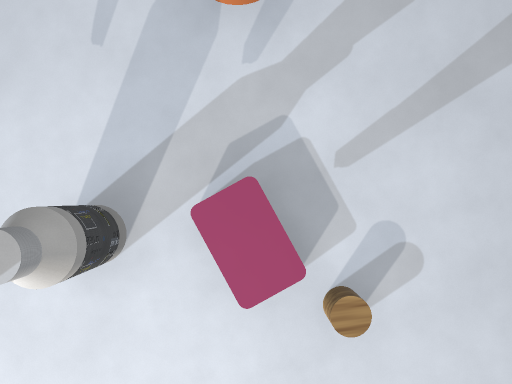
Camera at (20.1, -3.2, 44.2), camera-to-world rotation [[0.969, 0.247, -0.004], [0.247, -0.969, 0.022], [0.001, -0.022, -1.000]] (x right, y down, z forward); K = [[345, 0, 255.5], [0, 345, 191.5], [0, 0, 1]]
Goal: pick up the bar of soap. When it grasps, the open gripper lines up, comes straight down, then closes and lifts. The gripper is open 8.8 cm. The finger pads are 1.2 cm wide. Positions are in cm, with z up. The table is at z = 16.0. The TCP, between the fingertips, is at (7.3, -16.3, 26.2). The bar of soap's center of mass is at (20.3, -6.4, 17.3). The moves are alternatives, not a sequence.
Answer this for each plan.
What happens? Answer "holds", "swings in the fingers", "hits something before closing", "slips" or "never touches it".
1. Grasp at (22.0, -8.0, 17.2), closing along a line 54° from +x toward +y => holds
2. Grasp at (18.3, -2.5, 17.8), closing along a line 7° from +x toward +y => slips
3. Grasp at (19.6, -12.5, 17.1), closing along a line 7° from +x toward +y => never touches it
